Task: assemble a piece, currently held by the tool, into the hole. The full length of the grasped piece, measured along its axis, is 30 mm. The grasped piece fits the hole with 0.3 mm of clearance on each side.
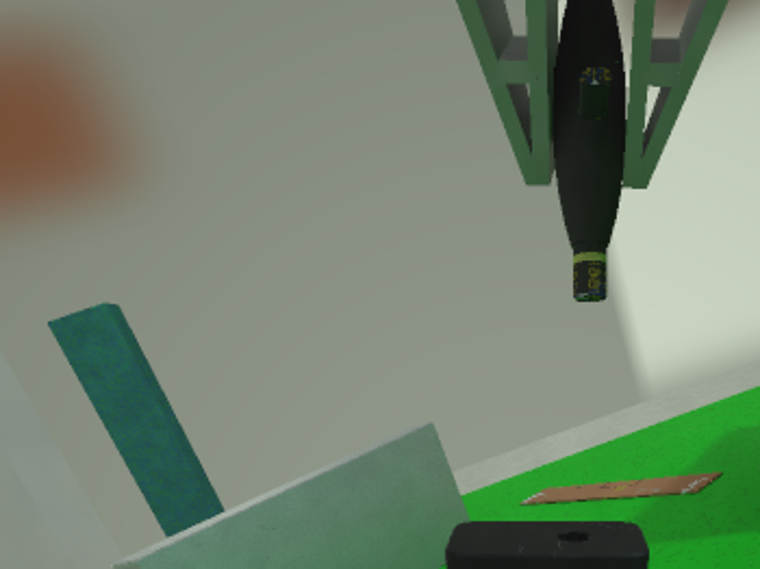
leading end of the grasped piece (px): (590, 298)
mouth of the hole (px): (574, 535)
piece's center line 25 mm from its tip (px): (589, 47)
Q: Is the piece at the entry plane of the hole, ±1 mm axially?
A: no
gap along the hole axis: 28 mm
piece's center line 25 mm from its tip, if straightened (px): (596, 23)
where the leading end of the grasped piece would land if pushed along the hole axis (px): (584, 535)
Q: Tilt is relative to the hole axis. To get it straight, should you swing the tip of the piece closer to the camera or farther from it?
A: farther
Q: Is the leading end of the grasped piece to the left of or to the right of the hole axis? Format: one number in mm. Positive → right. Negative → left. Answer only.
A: 1
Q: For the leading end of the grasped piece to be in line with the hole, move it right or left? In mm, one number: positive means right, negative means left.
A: -1
